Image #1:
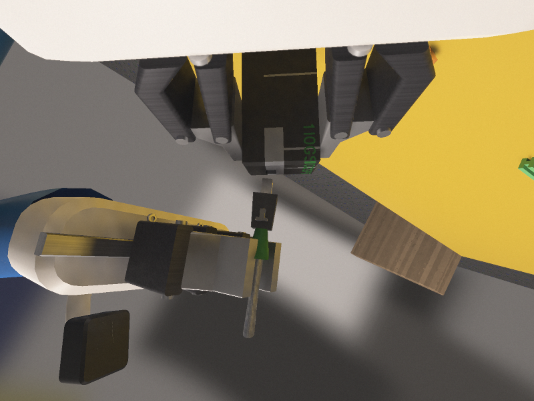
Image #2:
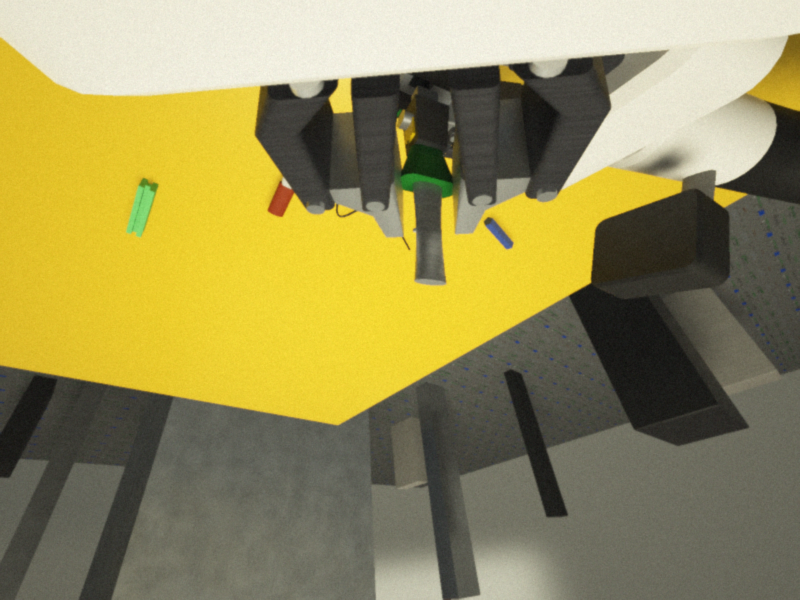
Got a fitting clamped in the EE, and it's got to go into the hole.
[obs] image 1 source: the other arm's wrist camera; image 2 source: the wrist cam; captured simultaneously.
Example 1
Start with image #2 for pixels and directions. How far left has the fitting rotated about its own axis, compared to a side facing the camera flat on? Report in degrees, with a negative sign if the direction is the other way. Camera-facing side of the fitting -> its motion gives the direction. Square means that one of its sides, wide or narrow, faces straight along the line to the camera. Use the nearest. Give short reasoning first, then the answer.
Across its leading end, its midline runs from (414, 90) to (434, 97)
Square to the camera, that would run from (413, 95) to (435, 93)
So it's rolled about 28° right
So: -28
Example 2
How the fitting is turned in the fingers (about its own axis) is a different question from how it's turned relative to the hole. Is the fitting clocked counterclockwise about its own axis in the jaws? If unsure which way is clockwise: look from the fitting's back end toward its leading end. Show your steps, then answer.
Across its leading end, its midline runs from (414, 90) to (434, 97)
Square in the fingers, that would run from (413, 95) to (435, 93)
So it's rolled about 28° clockwise
So: No
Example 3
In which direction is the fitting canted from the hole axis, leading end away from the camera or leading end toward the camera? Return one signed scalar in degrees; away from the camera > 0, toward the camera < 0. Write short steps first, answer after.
Leading end at (424, 94)
50 mm back along its center line: (428, 228)
If it were straight, that would be at (406, 233)
The difference has a component of 5.9 px toward the camera
At about 1.25 px/mm, that's 5.9 / 1.25 = 4.7 mm
Its back end leans asin(4.7 / 50) = 5° that way, so its leading end points away from the camera
So: 5
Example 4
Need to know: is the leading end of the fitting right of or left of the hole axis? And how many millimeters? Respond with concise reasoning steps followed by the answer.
Leading end at (424, 94), hole at (421, 84)
Gap along the axis ≈ 4.4 mm
Pushed straight in, it lands at (425, 82)
Its miss has a component of 4.4 px right
Scale that way ≈ 2.92 px/mm
Offset = 4.4 / 2.92 = 1.5 mm
So: Right, 1.5 mm
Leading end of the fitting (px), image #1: (267, 180)
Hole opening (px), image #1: (270, 171)
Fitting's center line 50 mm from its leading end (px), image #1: (254, 290)
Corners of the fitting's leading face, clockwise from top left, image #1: (262, 177), (272, 179), (273, 183), (263, 182)
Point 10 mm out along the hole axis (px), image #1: (271, 192)
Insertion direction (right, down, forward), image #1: [-0.02, -0.99, 0.11]
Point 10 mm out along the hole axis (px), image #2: (417, 110)
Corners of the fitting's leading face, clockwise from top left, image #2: (417, 85), (437, 92), (431, 102), (411, 95)
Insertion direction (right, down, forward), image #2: [0.12, -0.98, 0.18]
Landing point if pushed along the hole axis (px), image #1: (267, 171)
